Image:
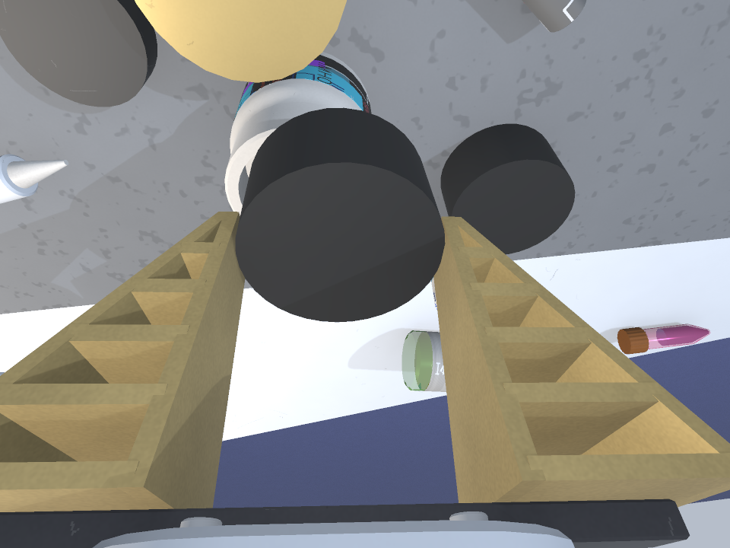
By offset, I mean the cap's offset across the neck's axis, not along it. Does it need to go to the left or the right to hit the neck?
left
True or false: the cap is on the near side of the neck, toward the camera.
True
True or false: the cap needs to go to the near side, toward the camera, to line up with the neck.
False
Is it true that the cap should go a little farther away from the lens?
Yes
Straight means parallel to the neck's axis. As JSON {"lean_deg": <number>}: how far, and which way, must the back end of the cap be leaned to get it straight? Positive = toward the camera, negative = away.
{"lean_deg": -4}
